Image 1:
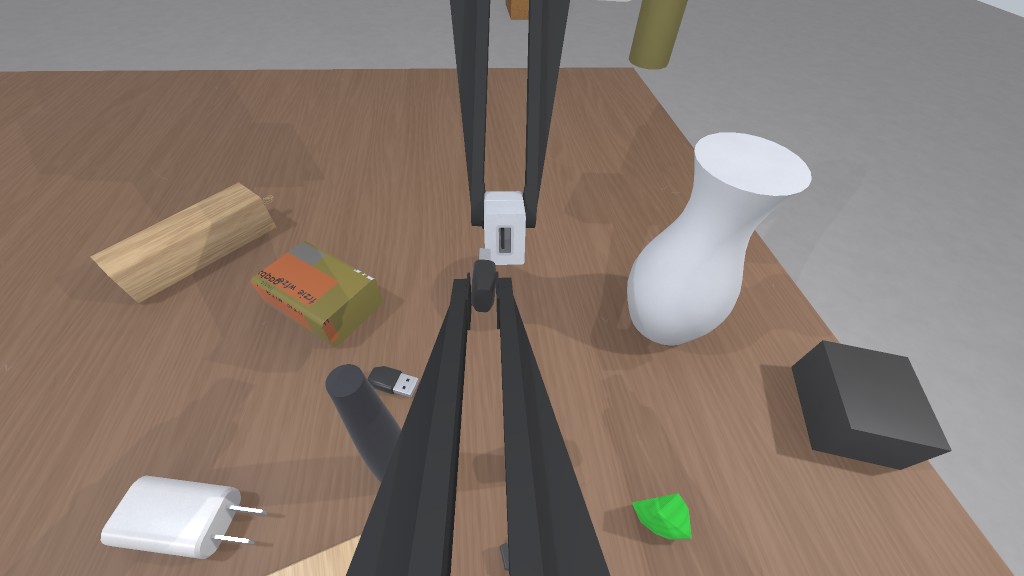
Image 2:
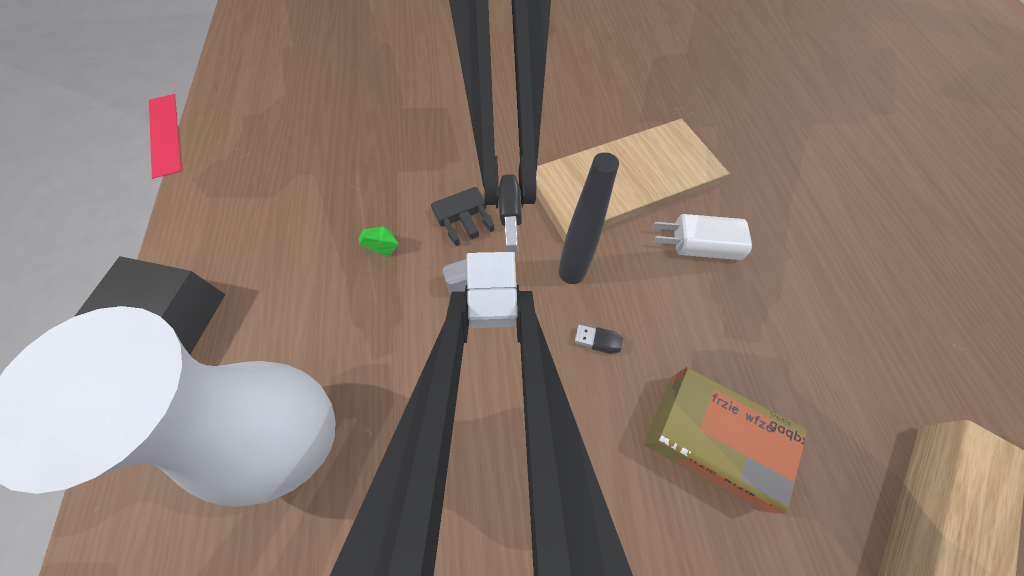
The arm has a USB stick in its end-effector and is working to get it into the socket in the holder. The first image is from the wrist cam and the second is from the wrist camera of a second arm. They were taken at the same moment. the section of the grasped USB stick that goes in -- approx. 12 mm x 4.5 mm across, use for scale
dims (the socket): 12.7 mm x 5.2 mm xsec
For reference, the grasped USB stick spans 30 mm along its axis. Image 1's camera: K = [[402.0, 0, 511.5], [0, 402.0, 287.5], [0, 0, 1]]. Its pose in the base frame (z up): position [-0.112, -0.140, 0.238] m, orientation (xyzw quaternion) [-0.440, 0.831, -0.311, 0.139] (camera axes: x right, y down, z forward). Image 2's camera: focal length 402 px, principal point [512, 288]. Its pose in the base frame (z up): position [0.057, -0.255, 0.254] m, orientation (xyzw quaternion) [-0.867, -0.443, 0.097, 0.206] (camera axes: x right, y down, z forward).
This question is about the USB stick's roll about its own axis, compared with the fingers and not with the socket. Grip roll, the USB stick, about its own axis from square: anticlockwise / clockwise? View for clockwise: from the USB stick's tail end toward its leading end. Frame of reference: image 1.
clockwise
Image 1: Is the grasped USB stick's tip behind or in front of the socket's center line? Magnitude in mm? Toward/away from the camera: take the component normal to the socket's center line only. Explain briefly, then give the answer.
Image 1: leading end at [483, 260], socket at [504, 240]
Image 2: leading end at [512, 249], socket at [490, 262]
Let g be the gap along the axis, d the offset away from image 1's camera, and s the offset to the right in image 1
s ≈ -9.1 mm
In image 1 it looks 8.0 mm out along the axis: 0.5 g + 0.86 d + 0.05 s = 8.0
In image 2 it looks 5.0 mm out along the axis: 0.96 g - 0.28 d = 5.0
Solving: g = 6.9 mm, d = 5.8 mm
Answer: behind, 5.8 mm
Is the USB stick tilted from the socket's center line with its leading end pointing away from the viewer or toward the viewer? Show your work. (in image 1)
If it were straight, the USB stick would be seen about 33° from end-on
It's seen about 29° from end-on
Its tail end leans 33 - 29 = 4° toward the viewer, so its leading end points away from the viewer
Answer: away
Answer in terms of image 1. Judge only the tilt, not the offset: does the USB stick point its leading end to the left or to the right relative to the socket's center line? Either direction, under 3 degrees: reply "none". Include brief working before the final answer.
Leading end at [483, 260]
20 mm back along its center line: [483, 286]
If it were straight, that would be at [483, 289]
The difference has a component of 0.2 px to the right
At about 2.62 px/mm, that's 0.2 / 2.62 = 0.1 mm
Its tail end leans asin(0.1 / 20) = 0° that way
Answer: none
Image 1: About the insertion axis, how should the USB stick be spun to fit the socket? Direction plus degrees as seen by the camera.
CCW 7°
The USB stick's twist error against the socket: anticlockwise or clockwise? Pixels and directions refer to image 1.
The twist error is clockwise.
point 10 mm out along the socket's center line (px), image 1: [505, 252]
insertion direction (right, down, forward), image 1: [-0.04, -0.60, 0.80]
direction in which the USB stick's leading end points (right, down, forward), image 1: [-0.05, -0.54, 0.84]
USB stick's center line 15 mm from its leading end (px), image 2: [510, 213]
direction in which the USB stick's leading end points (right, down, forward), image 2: [0.05, 0.99, -0.15]
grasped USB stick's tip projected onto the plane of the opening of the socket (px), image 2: [513, 265]
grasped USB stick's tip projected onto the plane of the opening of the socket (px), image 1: [484, 252]
